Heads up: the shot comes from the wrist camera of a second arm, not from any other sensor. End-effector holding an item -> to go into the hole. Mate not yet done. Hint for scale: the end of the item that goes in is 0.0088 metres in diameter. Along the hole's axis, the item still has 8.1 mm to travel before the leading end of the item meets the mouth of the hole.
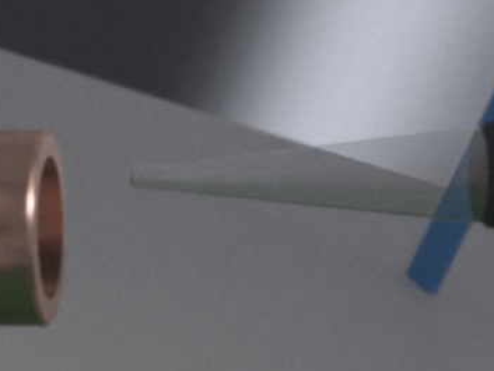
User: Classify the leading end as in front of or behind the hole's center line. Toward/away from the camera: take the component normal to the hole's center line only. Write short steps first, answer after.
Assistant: Leading end at (131, 177), hole at (50, 228)
Gap along the axis ≈ 8.1 mm
Pushed straight in, it lands at (48, 177)
Its miss has a component of 2.1 px toward the viewer
Scale that way ≈ 1.84 px/mm
Offset = 2.1 / 1.84 = 1.1 mm
Answer: In front

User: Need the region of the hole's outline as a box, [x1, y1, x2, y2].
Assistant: [37, 155, 62, 300]

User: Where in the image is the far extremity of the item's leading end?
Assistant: (132, 177)

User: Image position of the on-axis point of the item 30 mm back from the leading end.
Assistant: (458, 175)

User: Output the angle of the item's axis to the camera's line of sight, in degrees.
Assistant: 84 degrees

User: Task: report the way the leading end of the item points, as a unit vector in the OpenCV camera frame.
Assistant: [-0.99, 0.00, 0.15]

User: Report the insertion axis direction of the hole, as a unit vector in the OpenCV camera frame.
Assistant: [-0.99, 0.00, 0.15]

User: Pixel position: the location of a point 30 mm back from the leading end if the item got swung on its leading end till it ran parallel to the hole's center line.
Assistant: (458, 175)

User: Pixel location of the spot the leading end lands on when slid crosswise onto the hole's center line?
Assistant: (133, 228)

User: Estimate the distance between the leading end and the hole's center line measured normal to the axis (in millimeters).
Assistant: 5.0 mm
